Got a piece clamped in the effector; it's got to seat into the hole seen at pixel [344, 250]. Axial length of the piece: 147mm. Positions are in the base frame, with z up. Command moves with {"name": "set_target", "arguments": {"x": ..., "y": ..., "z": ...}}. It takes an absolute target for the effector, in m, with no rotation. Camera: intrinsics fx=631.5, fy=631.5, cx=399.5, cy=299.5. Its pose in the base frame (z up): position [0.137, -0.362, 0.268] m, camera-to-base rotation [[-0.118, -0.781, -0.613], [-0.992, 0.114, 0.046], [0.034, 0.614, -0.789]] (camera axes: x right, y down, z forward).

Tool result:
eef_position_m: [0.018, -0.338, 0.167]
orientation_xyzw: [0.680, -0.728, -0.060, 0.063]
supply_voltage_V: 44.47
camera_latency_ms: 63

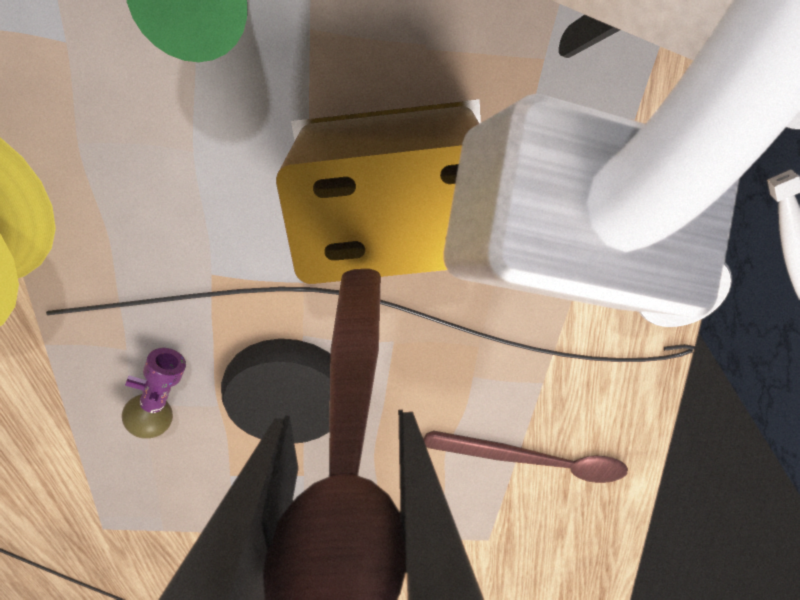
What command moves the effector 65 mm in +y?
{"name": "set_target", "arguments": {"x": 0.018, "y": -0.273, "z": 0.167}}
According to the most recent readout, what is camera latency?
63 ms
